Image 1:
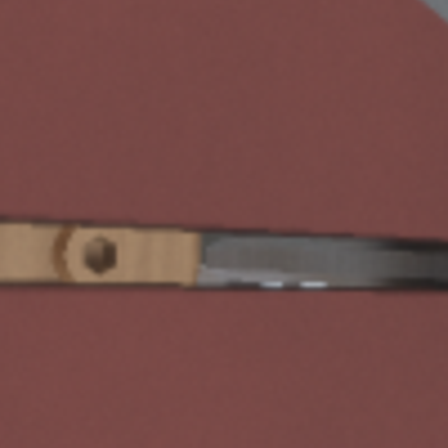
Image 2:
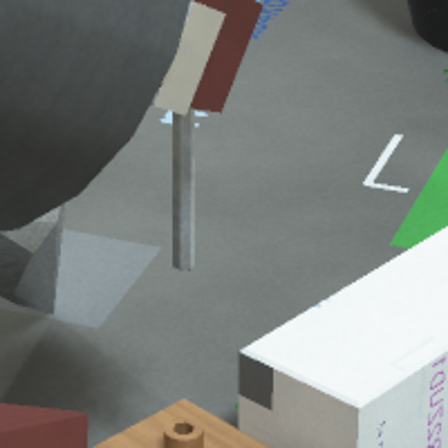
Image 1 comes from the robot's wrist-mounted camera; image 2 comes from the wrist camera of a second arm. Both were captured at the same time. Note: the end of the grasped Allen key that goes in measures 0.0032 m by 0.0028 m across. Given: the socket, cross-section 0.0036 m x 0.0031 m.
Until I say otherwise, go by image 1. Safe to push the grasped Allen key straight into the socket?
Yes. It's lined up and straight, so guide it straight in.
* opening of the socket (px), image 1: (99, 255)
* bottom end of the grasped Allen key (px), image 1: (222, 258)
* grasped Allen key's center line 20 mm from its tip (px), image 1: (328, 262)
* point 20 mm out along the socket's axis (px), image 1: (181, 257)
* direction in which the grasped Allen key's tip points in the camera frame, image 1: [-0.48, -0.03, 0.88]
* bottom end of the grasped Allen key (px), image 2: (183, 266)
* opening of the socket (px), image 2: (183, 428)
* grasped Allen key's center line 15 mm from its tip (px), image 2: (183, 175)
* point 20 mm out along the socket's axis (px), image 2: (183, 316)
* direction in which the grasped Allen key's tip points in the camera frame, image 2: [0.03, 0.88, 0.47]
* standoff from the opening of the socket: 28.6 mm
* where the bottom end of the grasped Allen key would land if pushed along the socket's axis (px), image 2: (183, 428)
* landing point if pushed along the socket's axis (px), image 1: (100, 255)
